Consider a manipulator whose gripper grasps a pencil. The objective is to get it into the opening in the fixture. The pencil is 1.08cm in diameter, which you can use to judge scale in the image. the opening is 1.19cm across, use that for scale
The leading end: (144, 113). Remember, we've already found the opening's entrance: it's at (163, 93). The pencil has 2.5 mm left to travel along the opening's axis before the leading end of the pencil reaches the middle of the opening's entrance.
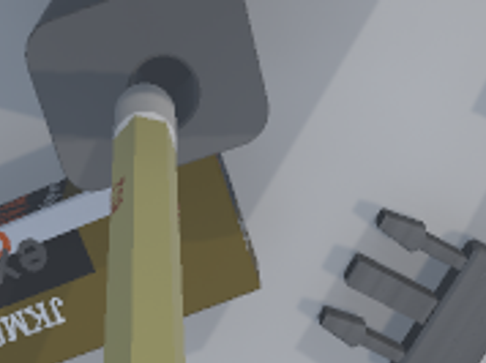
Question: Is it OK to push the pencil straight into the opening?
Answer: Not yet. Tilt the pencil's back end 9° toward the top of the picture, pivoting on its leading end. Shift the pencil 3.2 mm to the right and 2.7 mm toward the top of the picture. Then push it straight in.
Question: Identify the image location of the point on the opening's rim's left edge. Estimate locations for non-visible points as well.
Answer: (129, 93)
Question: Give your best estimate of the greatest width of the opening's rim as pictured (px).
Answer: 73 px
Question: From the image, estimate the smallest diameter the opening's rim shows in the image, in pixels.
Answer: 66 px
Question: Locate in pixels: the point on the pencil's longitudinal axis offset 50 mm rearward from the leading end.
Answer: (144, 246)
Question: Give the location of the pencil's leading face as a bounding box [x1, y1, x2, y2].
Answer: [120, 87, 169, 137]
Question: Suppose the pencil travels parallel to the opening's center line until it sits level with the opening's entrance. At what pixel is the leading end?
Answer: (145, 109)
